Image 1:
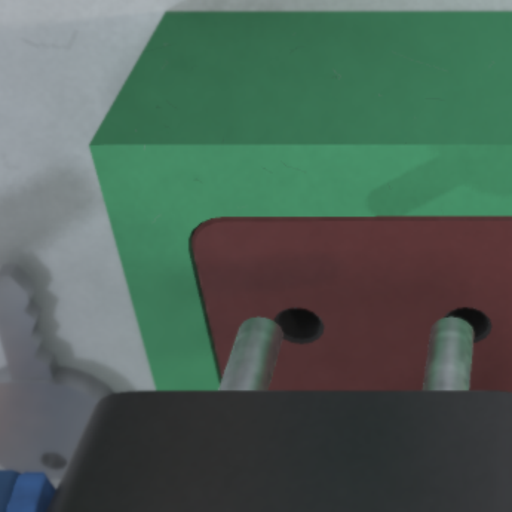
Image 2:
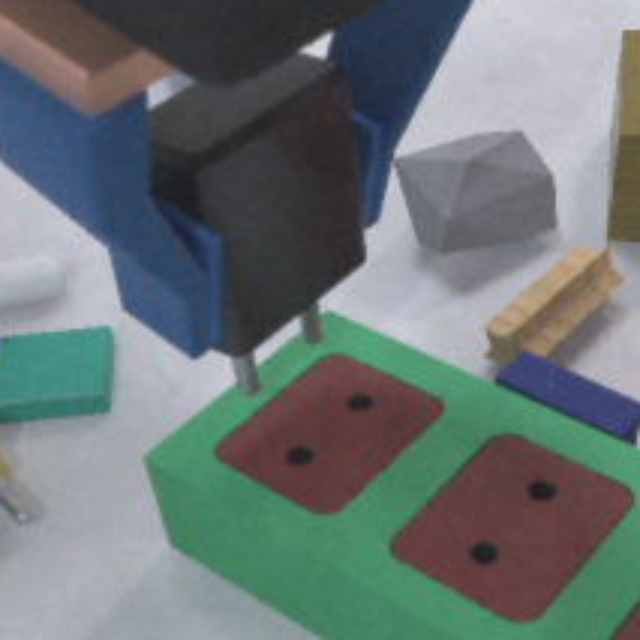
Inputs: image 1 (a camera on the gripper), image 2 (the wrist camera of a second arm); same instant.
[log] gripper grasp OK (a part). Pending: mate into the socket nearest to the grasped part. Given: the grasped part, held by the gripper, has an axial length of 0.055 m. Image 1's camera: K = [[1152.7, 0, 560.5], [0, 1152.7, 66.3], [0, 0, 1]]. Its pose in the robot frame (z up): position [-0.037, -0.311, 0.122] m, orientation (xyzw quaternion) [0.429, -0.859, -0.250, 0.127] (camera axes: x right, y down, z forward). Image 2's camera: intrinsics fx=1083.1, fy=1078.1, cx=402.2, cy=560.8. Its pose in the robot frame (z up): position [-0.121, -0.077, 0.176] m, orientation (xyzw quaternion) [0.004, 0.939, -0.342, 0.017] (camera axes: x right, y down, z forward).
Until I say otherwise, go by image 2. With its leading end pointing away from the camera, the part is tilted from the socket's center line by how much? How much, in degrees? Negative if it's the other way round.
-1

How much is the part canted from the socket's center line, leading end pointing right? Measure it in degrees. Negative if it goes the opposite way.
+1

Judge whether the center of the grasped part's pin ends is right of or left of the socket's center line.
left

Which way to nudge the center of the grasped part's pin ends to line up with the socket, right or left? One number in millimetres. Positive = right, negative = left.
+7.8

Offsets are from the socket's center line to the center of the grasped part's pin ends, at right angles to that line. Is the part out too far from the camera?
Yes

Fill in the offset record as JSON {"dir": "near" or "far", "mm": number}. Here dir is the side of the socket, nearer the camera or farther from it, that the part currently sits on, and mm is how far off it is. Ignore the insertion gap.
{"dir": "far", "mm": 7.6}

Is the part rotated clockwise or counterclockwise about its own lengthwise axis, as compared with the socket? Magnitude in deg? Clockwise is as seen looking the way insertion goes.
0 degrees

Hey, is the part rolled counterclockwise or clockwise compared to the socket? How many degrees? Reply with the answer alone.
0 degrees
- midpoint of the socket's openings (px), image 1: (382, 325)
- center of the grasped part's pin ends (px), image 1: (357, 329)
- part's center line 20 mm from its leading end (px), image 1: (321, 496)
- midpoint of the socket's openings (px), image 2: (330, 428)
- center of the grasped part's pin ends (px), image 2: (282, 365)
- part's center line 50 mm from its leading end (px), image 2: (237, 122)
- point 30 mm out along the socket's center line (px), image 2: (316, 305)
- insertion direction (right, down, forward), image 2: [0.04, 0.64, 0.76]
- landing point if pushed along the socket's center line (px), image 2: (289, 408)
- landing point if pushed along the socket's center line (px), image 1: (372, 253)
